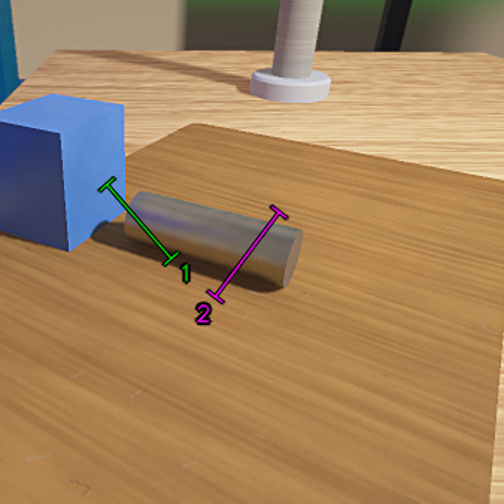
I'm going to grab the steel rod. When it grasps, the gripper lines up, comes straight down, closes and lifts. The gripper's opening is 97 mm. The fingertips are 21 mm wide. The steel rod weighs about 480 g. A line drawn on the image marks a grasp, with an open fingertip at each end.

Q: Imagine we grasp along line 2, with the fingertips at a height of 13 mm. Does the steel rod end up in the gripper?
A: Yes
